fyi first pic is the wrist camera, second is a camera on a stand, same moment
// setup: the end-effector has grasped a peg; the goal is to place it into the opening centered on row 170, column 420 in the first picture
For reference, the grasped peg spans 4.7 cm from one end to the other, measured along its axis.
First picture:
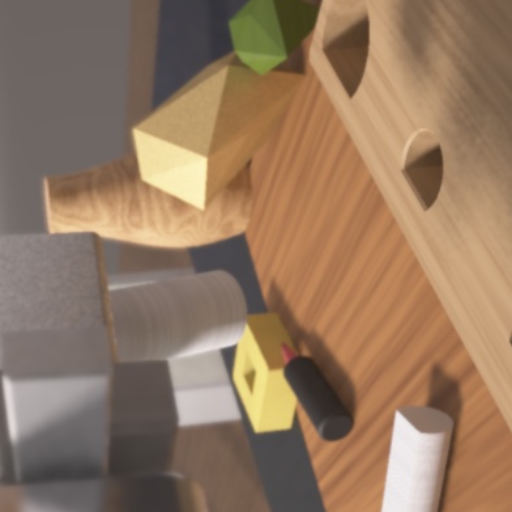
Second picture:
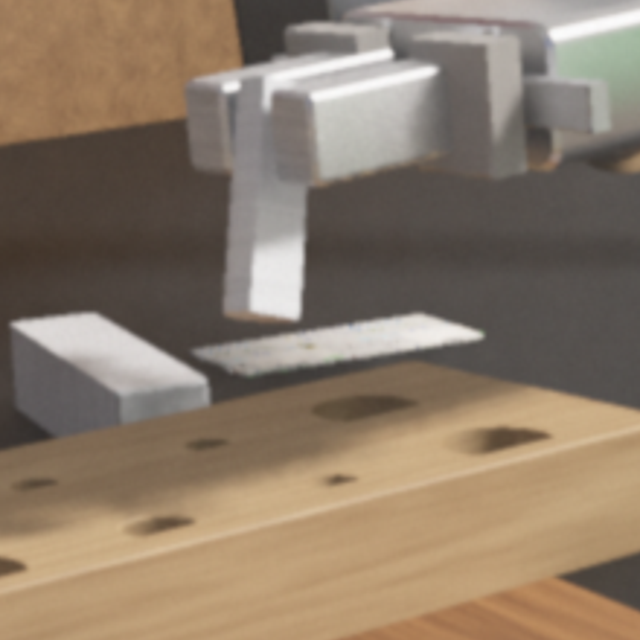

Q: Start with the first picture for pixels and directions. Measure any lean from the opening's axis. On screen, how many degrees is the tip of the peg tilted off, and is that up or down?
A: 4°, up
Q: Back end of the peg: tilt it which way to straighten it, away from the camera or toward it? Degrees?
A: Away from the camera, 20°
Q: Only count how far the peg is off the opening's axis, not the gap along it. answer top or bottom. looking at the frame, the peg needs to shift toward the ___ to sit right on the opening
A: top
